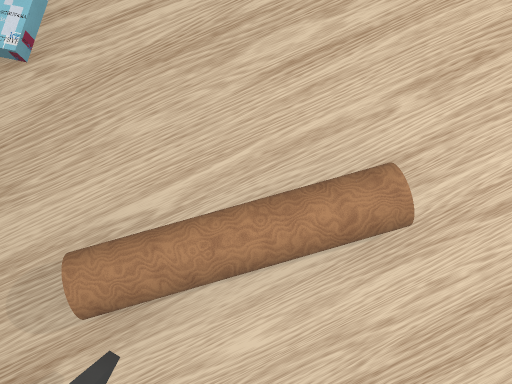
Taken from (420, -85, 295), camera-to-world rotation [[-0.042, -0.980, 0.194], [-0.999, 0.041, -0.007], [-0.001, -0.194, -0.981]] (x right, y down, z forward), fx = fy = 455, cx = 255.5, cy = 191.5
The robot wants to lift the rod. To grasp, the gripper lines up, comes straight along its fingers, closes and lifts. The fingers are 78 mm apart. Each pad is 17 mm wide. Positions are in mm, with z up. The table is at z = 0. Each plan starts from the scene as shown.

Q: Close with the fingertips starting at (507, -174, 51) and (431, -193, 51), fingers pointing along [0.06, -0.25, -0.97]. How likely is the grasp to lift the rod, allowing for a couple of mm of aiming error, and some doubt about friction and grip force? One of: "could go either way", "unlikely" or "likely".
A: unlikely

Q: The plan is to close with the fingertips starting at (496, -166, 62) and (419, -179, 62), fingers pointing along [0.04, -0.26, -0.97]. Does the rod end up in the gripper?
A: No.

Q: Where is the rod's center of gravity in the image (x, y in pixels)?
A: (241, 239)
